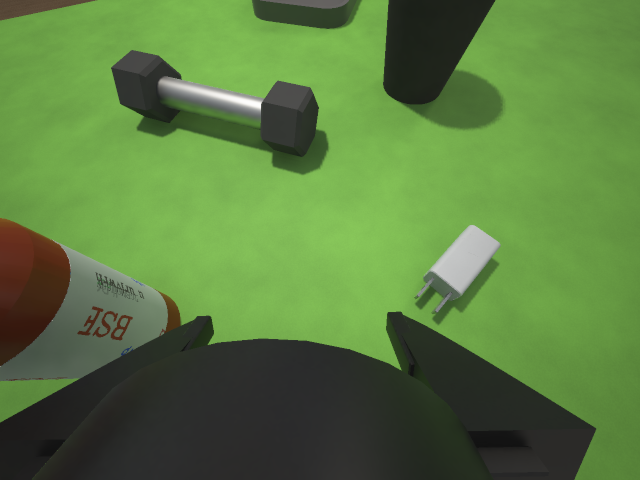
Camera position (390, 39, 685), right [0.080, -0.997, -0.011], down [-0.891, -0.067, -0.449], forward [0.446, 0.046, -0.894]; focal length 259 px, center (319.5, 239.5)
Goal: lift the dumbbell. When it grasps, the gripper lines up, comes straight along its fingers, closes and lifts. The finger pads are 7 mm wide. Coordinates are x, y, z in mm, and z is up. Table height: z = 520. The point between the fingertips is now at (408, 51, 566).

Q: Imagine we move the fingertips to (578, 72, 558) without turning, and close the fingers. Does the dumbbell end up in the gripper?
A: No

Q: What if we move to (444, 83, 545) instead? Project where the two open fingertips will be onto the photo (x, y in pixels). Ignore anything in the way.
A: (189, 261) and (321, 258)
